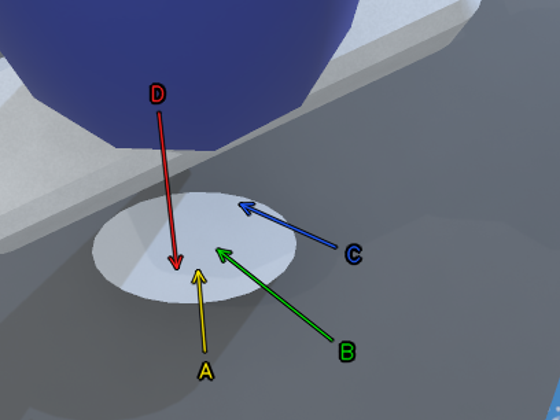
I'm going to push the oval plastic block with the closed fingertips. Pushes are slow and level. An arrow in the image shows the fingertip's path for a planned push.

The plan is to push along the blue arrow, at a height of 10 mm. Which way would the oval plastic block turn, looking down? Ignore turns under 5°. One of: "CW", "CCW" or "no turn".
CCW
